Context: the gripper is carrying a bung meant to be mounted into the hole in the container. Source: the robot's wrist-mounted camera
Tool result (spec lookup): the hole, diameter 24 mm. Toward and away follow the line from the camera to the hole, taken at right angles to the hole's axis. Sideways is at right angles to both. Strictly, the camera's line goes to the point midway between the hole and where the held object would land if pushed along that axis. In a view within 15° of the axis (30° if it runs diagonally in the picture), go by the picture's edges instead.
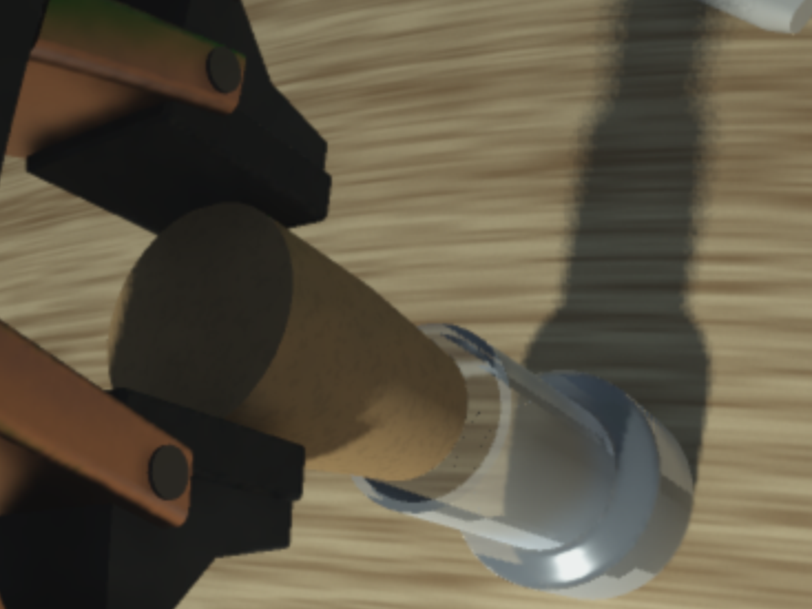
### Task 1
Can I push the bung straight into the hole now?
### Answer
Yes. It's lined up and straight, so push it straight in.
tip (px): [403, 410]
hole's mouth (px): [421, 416]
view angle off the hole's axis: 32 degrees
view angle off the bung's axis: 33 degrees
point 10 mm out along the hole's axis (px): [384, 399]
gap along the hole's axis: 4.8 mm
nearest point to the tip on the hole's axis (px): [404, 408]
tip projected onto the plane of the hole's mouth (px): [420, 418]
